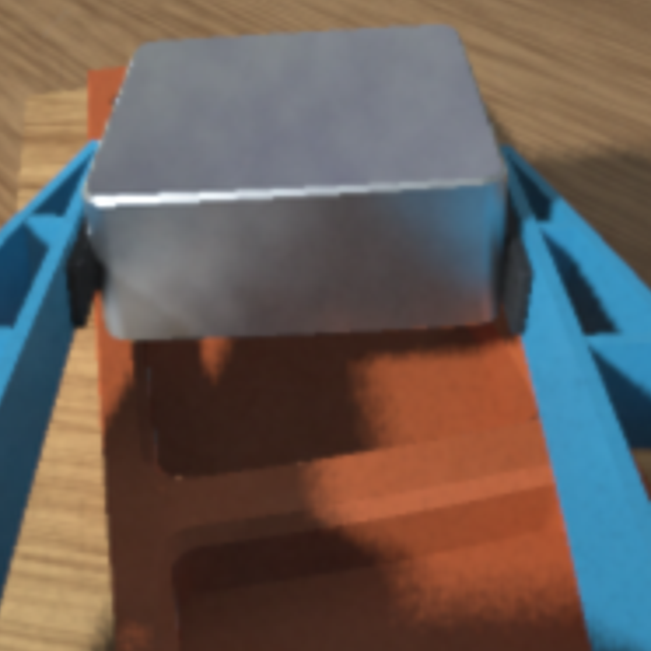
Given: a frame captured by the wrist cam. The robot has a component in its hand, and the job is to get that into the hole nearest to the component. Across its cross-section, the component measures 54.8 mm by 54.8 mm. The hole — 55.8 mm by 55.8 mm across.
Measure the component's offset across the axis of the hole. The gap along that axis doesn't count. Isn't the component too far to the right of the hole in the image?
No

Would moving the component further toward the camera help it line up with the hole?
Yes

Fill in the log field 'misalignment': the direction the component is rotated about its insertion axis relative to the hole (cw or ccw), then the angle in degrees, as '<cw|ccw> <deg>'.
cw 11

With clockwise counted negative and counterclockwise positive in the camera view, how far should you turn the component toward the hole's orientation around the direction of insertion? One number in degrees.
+11°

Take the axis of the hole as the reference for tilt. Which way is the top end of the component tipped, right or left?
It's tipped left.

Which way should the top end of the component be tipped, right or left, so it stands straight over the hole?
It should be tipped right.
